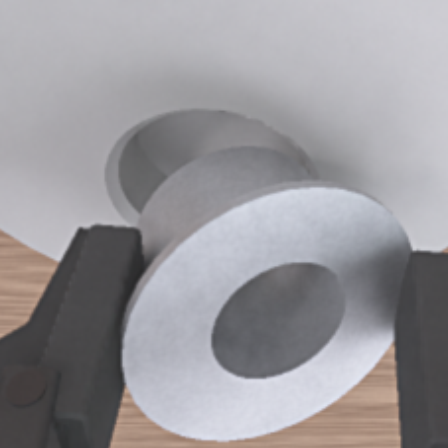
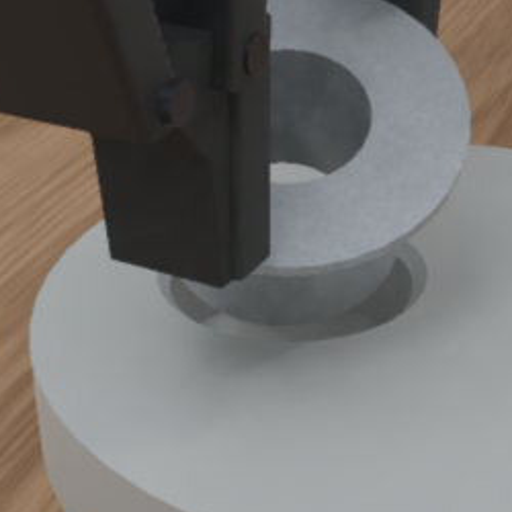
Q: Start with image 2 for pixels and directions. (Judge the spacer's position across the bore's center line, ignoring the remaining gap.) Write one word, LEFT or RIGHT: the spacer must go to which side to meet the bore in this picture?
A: RIGHT

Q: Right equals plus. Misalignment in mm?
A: -1.4 mm

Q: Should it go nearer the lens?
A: No

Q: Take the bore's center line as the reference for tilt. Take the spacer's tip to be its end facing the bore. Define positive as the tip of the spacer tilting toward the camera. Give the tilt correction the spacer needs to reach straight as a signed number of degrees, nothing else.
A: 28
